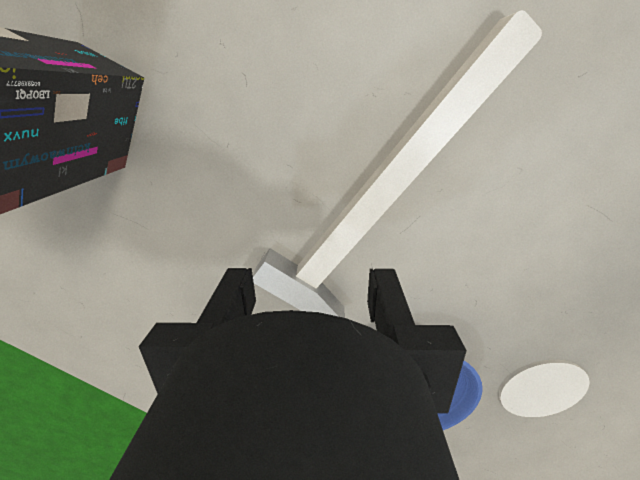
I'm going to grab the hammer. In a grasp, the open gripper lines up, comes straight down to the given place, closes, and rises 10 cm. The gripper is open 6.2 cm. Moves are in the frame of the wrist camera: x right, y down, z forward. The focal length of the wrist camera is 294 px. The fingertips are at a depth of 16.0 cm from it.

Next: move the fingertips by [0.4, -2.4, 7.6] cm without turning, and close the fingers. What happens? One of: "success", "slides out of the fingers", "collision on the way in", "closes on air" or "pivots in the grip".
collision on the way in

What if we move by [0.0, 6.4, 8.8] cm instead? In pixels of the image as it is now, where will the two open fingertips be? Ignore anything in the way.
[277, 344] and [351, 345]

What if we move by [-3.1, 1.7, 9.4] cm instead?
[243, 287] and [314, 287]

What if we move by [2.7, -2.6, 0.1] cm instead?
[303, 236] and [416, 236]

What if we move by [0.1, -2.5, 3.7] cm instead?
[267, 238] and [360, 238]

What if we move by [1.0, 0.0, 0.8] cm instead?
[274, 282] and [383, 283]

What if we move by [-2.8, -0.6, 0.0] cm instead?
[202, 274] and [316, 274]

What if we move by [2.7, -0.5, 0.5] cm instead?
[304, 273] and [415, 274]
